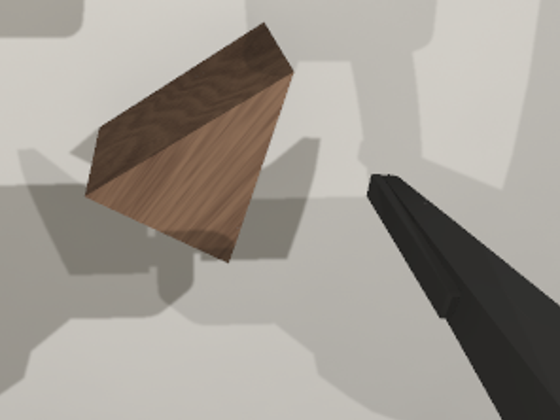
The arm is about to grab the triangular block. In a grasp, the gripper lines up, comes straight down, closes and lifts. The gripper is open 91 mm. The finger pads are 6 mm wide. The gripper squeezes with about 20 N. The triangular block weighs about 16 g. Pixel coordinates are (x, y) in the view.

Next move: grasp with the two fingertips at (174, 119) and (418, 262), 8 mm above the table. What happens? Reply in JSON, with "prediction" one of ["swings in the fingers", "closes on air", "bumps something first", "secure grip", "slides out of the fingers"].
{"prediction": "bumps something first"}
